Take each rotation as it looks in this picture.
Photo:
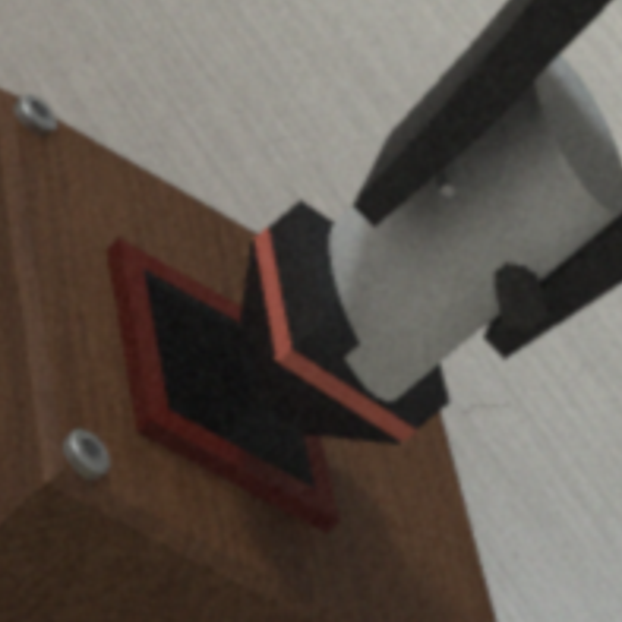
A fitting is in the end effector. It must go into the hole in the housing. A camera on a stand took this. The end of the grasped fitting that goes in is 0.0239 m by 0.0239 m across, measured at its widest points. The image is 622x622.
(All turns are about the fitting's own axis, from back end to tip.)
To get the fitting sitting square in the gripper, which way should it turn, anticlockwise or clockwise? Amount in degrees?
Clockwise, 26°
